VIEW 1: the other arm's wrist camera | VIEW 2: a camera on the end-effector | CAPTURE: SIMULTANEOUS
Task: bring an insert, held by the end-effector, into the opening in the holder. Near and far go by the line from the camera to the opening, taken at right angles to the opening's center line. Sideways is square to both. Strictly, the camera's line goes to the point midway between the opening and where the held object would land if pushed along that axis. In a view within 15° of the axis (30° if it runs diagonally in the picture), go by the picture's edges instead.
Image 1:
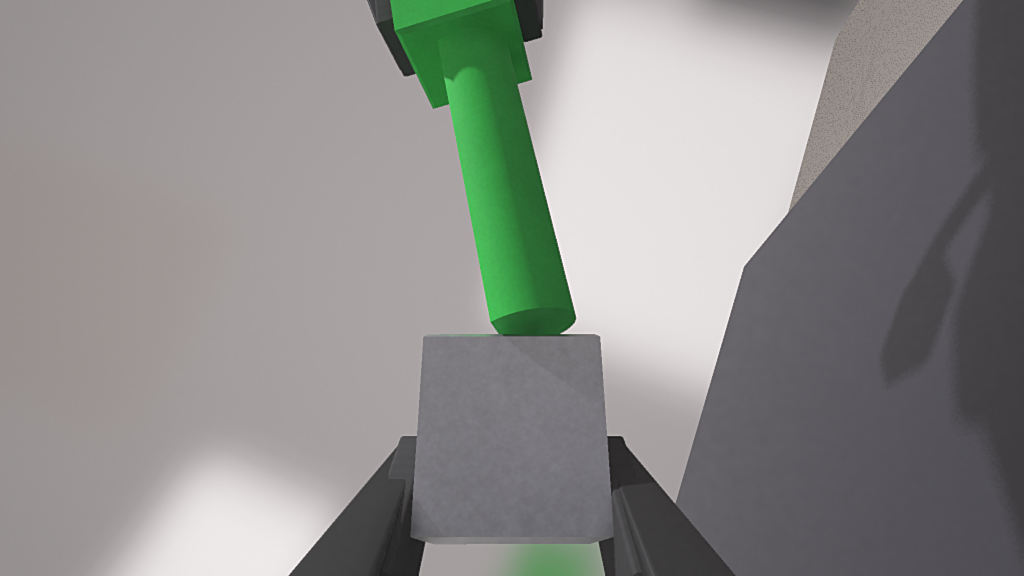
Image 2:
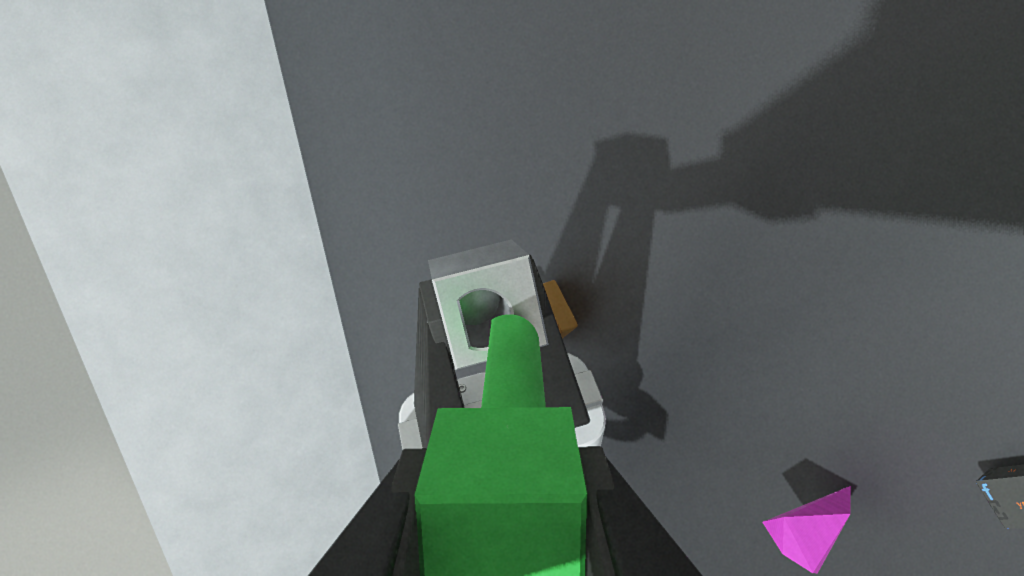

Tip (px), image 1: (527, 328)
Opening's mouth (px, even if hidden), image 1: (493, 358)
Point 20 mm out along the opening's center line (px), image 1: (494, 273)
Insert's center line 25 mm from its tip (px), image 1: (504, 222)
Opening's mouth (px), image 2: (482, 320)
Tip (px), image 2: (509, 342)
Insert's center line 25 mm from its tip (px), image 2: (508, 373)
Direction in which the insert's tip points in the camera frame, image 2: [0.01, -0.28, 0.96]
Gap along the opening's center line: 3.2 mm
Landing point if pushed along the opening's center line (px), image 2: (507, 339)
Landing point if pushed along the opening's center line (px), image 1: (527, 343)
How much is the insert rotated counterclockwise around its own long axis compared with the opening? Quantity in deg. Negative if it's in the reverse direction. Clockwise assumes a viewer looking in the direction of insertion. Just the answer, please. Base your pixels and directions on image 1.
-11
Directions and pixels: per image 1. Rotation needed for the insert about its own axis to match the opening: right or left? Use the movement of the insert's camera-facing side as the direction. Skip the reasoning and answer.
Right
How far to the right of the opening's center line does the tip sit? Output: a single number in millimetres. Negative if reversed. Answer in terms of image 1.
6.9
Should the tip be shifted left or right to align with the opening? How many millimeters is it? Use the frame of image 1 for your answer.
Left, 6.9 mm
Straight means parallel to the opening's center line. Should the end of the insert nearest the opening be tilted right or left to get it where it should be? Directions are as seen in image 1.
left
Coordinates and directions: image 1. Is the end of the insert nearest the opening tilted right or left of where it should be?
right
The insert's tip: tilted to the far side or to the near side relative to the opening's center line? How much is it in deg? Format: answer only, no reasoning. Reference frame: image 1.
Far side, 1°
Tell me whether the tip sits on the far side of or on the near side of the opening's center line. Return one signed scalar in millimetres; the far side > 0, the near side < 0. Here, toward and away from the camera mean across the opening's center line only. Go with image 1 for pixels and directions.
-9.2
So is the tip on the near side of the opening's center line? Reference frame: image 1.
Yes
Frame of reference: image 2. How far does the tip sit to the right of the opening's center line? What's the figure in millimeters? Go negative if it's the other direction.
4.9
